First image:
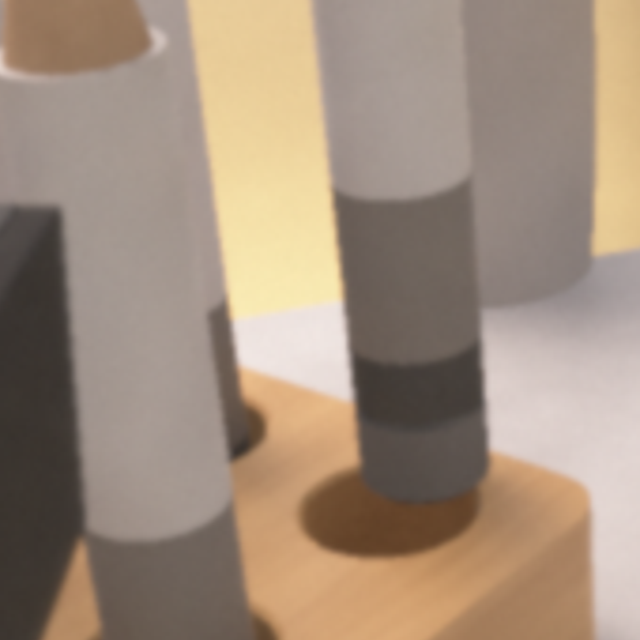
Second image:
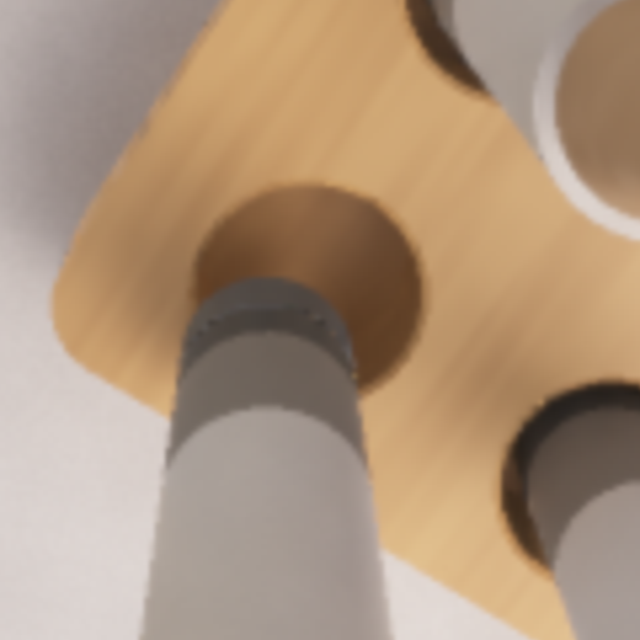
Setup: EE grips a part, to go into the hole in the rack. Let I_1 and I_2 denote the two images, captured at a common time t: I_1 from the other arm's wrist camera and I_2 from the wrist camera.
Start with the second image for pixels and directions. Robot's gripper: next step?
Move the part 4.7 mm right and 6.0 mm toward the camera. Then slide it straight in.
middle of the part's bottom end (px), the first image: (425,473)
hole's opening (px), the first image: (389,507)
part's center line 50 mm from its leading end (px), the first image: (396,130)
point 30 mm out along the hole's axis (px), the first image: (369,308)
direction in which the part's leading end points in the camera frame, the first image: [0.08, 0.87, 0.49]
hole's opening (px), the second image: (309,296)
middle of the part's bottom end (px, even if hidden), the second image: (266,356)
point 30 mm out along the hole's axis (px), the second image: (316,382)
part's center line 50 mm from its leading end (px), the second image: (266,535)
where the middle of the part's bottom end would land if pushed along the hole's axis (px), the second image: (266,352)
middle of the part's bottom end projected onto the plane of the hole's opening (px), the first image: (426,483)
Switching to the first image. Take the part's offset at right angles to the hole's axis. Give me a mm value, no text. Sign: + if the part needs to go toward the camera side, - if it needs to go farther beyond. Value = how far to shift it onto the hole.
5.4
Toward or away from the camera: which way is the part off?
Away from the camera
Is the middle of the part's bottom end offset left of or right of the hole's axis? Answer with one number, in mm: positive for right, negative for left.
5.5
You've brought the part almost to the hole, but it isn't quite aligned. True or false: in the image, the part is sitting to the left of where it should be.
False
